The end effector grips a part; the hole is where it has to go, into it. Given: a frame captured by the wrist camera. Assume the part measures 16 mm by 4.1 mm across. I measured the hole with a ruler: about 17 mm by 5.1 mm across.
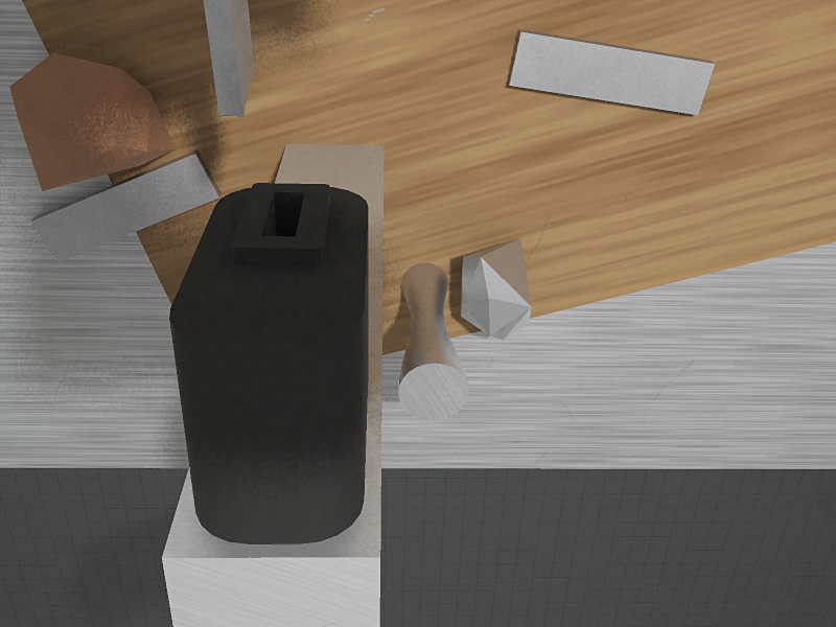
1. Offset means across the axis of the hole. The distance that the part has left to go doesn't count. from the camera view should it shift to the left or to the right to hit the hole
to the right

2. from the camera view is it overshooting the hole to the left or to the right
to the left

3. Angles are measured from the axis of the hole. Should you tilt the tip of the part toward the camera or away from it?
toward

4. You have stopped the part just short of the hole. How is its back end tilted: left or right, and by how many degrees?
Left, 1.7°

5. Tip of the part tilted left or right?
Right

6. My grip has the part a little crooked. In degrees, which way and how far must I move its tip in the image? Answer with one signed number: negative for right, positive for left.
1.7°

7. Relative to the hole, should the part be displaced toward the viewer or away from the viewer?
Toward the viewer
